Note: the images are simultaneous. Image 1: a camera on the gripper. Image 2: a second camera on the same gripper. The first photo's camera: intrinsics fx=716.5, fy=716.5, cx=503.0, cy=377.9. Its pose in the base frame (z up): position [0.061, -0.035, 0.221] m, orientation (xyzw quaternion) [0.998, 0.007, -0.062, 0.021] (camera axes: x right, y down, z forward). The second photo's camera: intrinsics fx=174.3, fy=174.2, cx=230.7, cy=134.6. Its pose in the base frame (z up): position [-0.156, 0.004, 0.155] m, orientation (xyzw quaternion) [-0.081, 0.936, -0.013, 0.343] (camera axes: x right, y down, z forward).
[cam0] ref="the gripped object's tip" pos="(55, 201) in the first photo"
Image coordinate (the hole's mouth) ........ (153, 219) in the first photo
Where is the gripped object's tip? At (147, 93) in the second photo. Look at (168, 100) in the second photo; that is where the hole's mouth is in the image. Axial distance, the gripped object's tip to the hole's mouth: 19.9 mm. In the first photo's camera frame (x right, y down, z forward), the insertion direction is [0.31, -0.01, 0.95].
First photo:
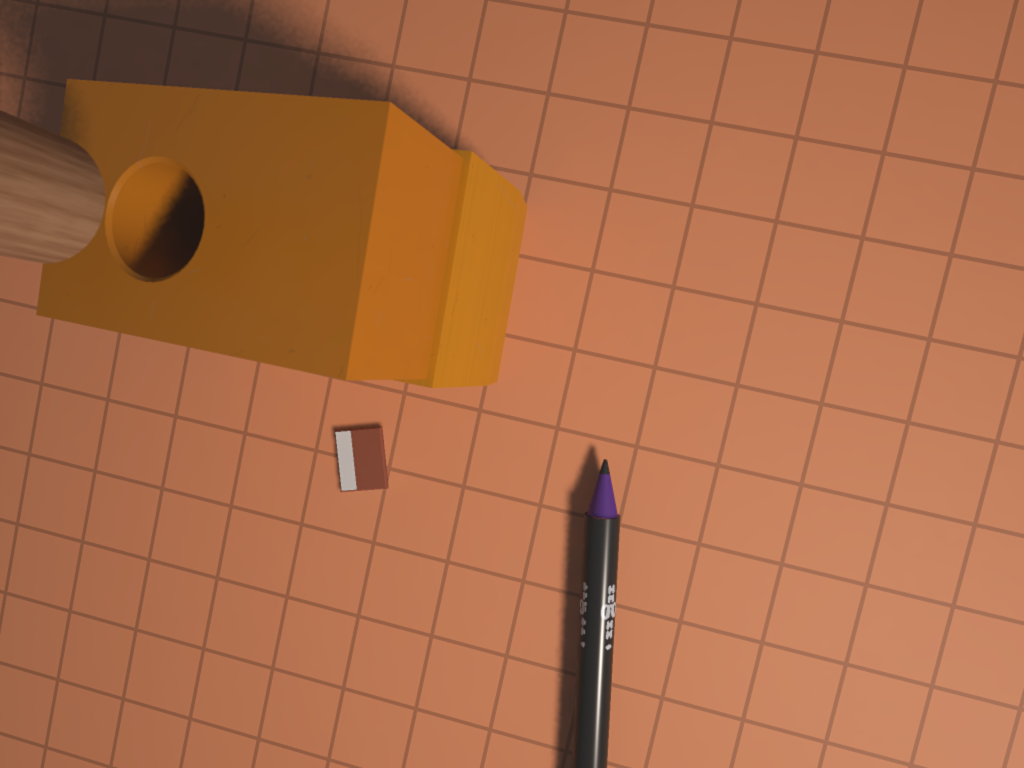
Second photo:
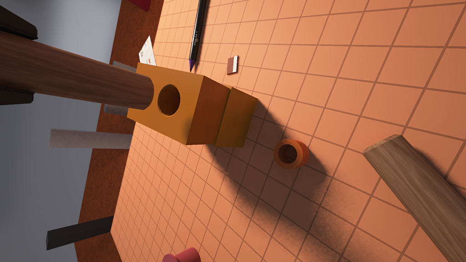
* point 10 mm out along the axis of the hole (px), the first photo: (112, 208)
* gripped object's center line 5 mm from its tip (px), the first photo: (33, 195)
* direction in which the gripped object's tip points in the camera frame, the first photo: [0.13, -0.02, 0.99]
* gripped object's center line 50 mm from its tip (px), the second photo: (36, 67)
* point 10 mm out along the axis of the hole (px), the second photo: (157, 98)
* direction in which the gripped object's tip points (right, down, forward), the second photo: [0.64, 0.05, 0.77]
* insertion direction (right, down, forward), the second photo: [0.49, 0.02, 0.87]
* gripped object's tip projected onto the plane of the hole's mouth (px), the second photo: (170, 99)
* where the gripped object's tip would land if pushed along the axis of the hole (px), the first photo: (143, 224)
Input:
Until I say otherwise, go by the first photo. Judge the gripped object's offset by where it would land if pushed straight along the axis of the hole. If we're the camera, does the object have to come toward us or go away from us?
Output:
toward us
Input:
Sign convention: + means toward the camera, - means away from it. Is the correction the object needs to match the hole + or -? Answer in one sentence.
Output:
The correction is +.
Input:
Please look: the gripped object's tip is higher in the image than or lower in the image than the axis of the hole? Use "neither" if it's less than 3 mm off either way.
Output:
neither
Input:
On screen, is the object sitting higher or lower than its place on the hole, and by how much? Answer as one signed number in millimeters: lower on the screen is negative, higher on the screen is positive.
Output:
-1.4 mm
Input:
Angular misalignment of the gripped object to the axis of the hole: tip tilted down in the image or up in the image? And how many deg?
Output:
down, 2.1°
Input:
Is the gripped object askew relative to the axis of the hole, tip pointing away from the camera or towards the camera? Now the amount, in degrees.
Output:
away, 10.5°
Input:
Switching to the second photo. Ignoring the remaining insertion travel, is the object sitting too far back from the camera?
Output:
No.
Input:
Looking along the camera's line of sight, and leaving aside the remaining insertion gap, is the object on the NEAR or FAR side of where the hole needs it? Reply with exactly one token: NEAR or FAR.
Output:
NEAR
